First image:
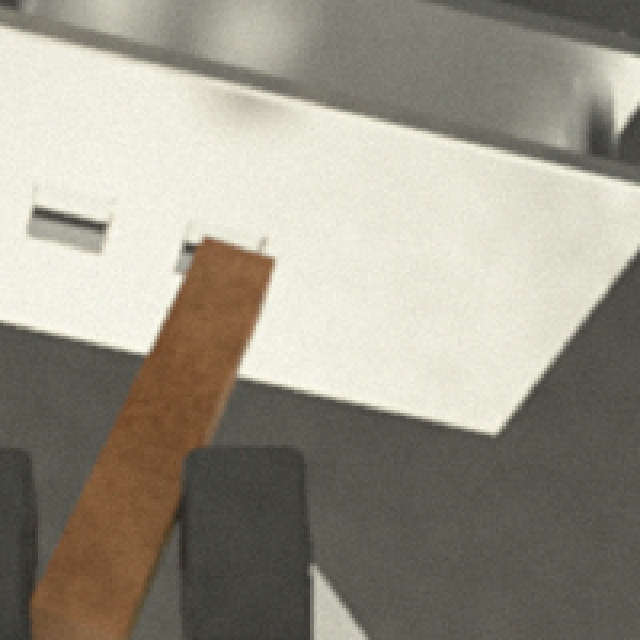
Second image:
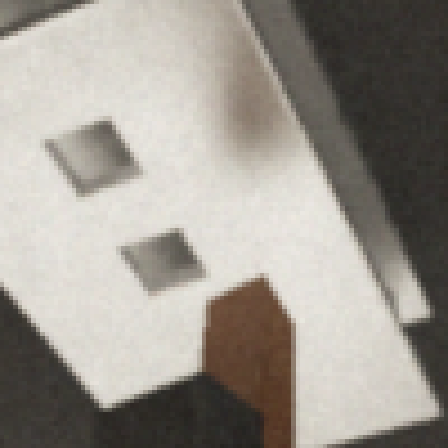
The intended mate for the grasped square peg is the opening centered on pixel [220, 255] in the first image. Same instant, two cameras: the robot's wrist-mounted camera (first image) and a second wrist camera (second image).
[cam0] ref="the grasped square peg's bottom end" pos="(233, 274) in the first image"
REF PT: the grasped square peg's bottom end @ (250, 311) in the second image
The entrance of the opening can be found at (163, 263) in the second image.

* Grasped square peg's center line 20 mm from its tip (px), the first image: (166, 427)
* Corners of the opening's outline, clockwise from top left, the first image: (191, 220), (268, 238), (247, 289), (174, 271)
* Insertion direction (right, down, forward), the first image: [0.13, -0.84, 0.52]
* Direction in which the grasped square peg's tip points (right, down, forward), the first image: [0.32, -0.74, 0.59]
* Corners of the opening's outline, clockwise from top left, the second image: (115, 250), (178, 228), (209, 277), (148, 297)
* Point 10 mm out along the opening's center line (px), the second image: (158, 326)
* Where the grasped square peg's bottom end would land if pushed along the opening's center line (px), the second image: (251, 231)
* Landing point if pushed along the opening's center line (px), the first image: (245, 177)
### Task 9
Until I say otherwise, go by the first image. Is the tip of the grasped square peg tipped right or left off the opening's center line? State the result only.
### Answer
Right
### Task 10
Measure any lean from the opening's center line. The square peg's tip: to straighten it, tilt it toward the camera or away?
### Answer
Toward, by 6.4°.
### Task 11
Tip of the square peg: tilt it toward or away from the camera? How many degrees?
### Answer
Toward, 6.4°
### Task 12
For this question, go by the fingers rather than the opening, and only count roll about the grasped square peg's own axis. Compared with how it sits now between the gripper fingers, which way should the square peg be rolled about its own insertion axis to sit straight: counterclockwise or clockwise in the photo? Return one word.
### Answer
counterclockwise
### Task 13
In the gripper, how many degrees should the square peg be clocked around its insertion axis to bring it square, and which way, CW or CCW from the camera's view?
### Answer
6.8° CCW
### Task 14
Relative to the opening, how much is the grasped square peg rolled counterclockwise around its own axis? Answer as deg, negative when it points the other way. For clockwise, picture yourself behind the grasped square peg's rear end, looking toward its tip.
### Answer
5.6
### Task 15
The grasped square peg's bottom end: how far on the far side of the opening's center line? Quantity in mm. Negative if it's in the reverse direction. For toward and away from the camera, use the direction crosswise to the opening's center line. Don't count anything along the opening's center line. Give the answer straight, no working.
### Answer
-11
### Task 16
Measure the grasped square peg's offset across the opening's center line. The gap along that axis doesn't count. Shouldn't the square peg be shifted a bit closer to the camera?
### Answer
No
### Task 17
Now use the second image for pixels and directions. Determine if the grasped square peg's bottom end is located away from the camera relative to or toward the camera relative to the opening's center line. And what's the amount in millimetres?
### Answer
6 mm toward
